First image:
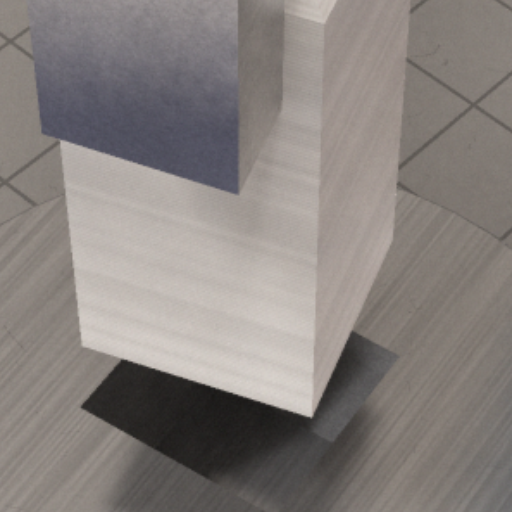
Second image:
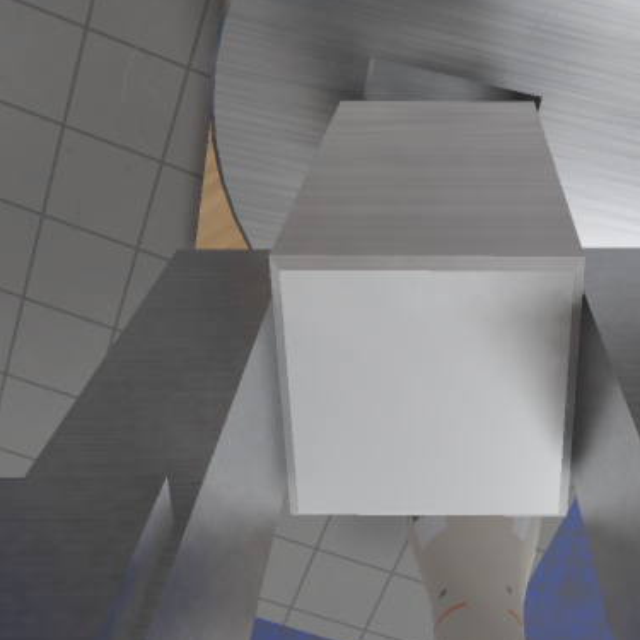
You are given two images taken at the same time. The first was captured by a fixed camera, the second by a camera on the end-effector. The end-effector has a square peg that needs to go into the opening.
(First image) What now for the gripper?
Roll the square peg 13 deg clockwise, as seen from its rear end. Then slide it straight in.

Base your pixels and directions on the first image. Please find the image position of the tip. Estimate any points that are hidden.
(241, 297)

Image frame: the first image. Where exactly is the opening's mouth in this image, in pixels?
(242, 381)

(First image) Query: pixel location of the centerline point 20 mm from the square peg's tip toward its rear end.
(240, 203)

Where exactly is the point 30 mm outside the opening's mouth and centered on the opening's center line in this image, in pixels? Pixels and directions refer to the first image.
(241, 253)

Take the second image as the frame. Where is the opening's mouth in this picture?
(438, 162)

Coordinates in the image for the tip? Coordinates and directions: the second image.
(437, 192)

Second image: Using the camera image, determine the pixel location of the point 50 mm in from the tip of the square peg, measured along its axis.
(432, 305)

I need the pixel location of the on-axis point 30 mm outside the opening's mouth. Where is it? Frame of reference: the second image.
(437, 209)

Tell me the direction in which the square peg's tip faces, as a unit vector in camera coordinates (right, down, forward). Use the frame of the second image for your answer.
[0.00, -0.45, 0.89]

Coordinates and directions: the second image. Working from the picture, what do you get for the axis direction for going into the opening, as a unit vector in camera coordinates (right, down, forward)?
[-0.01, -0.44, 0.90]

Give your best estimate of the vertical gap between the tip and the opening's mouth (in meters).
0.020 m

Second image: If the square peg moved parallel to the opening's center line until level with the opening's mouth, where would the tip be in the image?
(437, 162)

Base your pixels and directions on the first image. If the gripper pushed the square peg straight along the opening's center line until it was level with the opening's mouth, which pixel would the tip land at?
(241, 380)
